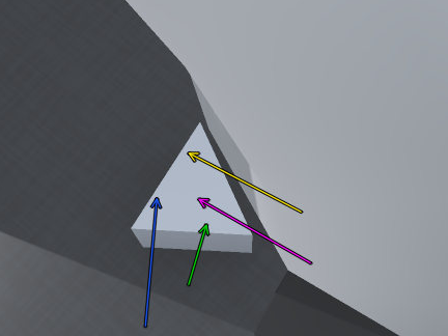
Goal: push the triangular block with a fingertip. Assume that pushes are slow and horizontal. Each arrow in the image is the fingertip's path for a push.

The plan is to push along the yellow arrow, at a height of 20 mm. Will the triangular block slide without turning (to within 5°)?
No.
